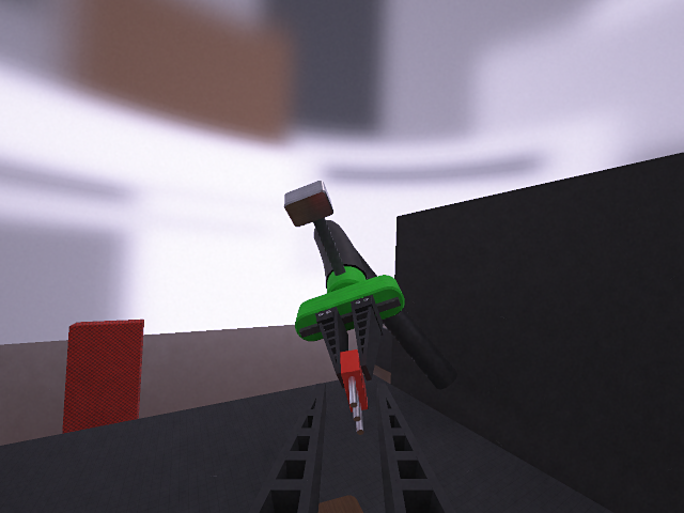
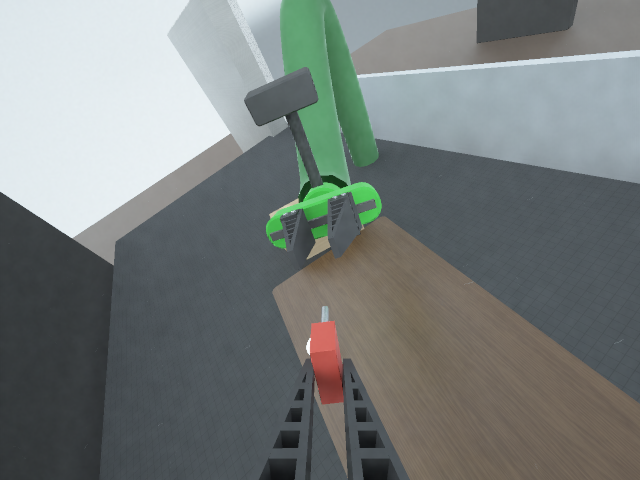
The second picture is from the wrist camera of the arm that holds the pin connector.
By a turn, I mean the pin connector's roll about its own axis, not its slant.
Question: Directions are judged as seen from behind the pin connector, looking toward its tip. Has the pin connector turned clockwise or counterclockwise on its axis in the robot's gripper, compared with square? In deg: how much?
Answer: Counterclockwise, 9°
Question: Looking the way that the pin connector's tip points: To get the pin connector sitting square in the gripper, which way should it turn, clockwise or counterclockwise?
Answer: Clockwise
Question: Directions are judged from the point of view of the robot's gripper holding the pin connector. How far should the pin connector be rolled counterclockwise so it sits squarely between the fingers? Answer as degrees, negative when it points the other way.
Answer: -9
